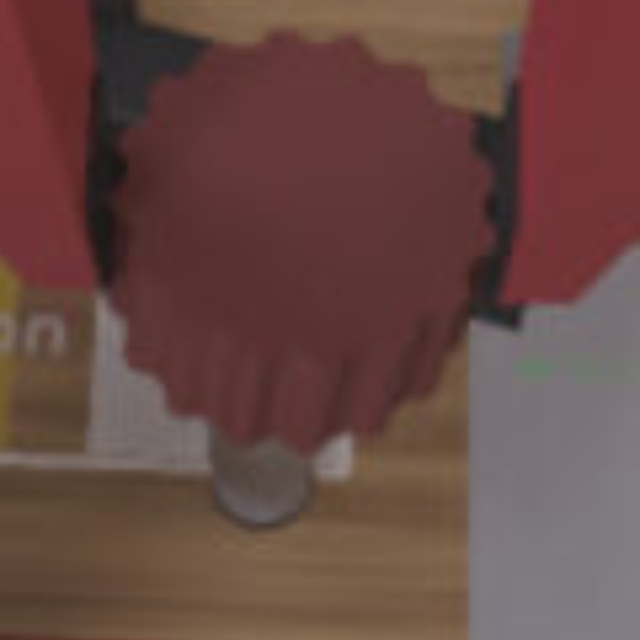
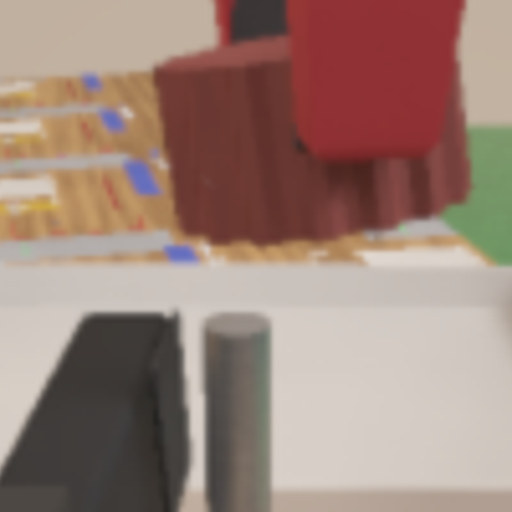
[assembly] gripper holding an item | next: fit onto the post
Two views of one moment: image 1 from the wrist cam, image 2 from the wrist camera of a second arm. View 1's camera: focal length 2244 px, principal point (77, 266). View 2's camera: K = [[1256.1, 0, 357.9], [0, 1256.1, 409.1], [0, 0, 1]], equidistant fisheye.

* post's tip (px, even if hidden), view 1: (257, 231)
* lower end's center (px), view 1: (286, 290)
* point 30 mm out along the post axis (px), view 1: (255, 98)
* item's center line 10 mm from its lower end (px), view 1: (296, 235)
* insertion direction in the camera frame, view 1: [0.08, 0.36, 0.93]
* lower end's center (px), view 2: (324, 206)
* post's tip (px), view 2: (237, 322)
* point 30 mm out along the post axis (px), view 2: (238, 42)
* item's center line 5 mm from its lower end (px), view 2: (318, 161)
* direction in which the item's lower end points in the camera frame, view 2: [0.12, 0.92, 0.37]
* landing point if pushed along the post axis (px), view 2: (322, 307)
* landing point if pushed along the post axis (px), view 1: (285, 332)
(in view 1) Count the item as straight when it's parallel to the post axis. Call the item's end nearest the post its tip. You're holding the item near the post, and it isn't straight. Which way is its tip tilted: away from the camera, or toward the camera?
toward
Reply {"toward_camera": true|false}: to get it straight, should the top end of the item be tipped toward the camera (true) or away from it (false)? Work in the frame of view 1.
{"toward_camera": true}
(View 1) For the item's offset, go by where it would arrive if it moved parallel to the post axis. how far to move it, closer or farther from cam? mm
farther, 10.3 mm
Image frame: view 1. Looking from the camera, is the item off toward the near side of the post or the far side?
Near side
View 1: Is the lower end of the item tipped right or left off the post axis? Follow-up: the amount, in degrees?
5 deg left
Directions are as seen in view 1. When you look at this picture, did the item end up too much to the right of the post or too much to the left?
right
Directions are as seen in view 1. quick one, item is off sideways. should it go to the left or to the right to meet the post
to the left
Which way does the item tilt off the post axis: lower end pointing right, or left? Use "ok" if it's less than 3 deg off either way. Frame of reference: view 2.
right
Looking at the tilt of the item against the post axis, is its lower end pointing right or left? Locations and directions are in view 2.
right
